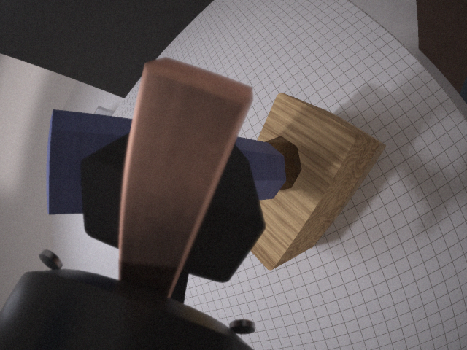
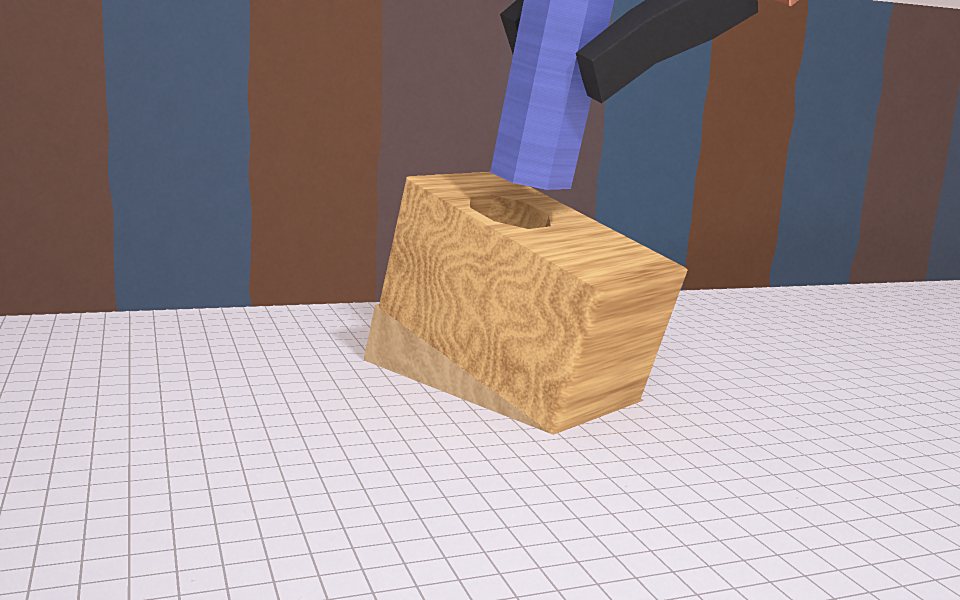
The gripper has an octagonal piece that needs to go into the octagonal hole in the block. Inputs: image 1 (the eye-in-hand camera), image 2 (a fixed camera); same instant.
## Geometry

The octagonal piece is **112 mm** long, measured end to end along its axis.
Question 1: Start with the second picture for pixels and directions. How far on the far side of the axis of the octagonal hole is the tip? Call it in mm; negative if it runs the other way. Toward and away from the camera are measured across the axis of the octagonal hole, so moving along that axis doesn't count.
0

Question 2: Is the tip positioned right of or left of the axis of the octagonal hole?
Right

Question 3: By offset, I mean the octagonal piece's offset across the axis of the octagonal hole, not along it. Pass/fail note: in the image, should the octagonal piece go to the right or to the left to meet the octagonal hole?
To the left

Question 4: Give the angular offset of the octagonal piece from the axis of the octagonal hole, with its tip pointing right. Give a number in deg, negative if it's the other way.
3.2

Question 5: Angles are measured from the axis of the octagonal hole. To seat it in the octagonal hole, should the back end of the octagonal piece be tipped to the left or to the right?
right

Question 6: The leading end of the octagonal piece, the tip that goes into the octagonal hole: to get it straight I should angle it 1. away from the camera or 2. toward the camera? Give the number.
1

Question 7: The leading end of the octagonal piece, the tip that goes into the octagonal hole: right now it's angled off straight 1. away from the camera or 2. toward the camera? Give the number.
2
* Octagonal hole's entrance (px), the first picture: [277, 164]
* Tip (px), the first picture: [261, 171]
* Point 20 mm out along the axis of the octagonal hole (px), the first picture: [257, 164]
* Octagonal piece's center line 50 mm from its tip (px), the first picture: [193, 169]
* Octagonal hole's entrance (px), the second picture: [510, 211]
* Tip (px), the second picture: [530, 176]
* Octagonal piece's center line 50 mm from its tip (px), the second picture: [557, 52]
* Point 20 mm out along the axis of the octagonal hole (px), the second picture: [522, 165]
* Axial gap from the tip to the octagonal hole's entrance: 17 mm
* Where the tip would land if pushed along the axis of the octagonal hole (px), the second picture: [520, 214]
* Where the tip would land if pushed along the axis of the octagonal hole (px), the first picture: [277, 171]

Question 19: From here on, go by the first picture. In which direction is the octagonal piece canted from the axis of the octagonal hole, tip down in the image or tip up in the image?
Down

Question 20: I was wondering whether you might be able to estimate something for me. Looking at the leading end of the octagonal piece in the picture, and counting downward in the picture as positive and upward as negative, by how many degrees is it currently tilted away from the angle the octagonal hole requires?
+3.4°
